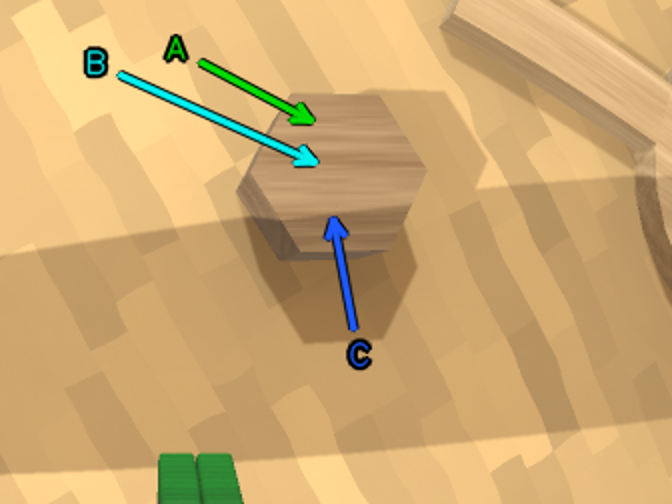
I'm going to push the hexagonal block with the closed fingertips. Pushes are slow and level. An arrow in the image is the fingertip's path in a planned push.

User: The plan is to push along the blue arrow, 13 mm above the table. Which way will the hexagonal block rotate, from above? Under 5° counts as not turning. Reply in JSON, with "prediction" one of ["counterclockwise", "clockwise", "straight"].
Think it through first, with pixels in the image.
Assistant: The push goes from (353, 328) to (333, 220).
In the image, it goes mostly up.
The center of mass is at (327, 181).
The push's line passes through the center of mass.
Pushing up, through the center of mass, slides it with almost no turn.
Answer: {"prediction": "straight"}
